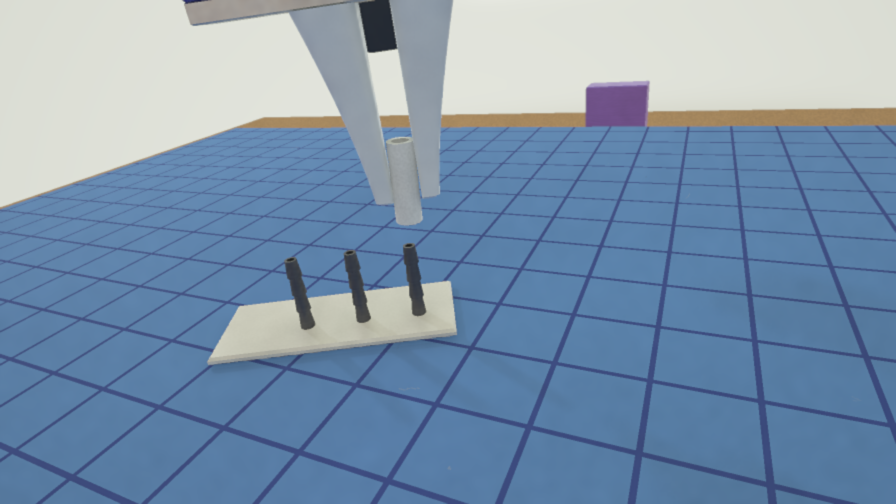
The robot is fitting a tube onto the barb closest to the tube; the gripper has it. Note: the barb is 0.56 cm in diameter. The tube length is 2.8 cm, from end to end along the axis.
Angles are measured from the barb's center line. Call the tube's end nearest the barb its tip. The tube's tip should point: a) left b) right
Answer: b

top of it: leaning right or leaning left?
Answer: right

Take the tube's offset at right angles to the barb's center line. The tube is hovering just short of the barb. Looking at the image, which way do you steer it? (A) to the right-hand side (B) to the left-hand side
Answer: B
